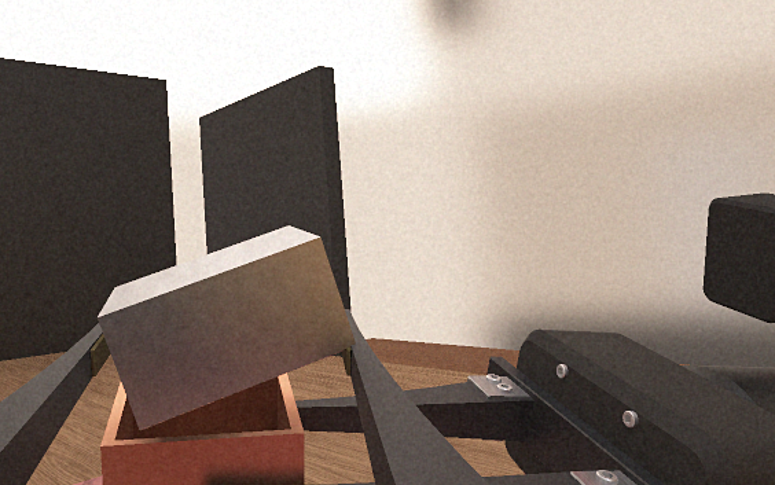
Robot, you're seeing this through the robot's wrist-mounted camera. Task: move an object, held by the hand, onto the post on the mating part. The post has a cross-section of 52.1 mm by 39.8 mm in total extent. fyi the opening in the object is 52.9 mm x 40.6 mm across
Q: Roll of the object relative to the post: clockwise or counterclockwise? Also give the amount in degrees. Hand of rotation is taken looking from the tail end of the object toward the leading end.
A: Counterclockwise, 4.2°
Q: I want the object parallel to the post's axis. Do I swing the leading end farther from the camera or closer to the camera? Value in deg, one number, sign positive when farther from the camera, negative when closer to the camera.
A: 6.2
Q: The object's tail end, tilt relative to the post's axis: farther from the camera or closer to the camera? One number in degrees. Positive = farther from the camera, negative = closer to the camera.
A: 6.2
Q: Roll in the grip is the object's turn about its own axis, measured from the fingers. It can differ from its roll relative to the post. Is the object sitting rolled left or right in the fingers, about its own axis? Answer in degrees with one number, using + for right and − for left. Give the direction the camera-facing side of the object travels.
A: 10.0
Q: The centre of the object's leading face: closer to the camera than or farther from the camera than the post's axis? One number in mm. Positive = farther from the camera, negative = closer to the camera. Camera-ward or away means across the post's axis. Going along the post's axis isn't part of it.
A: -1.3
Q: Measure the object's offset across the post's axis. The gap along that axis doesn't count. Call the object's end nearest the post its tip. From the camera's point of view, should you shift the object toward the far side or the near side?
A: The far side
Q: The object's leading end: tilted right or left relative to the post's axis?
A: Right
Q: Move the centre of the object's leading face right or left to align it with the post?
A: Left
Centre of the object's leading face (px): (242, 362)
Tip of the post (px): (204, 403)
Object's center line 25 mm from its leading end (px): (213, 280)
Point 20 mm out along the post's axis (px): (203, 337)
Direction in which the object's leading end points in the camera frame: [0.32, 0.94, 0.11]
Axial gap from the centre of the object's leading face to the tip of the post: 12.6 mm
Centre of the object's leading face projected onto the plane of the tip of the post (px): (242, 403)
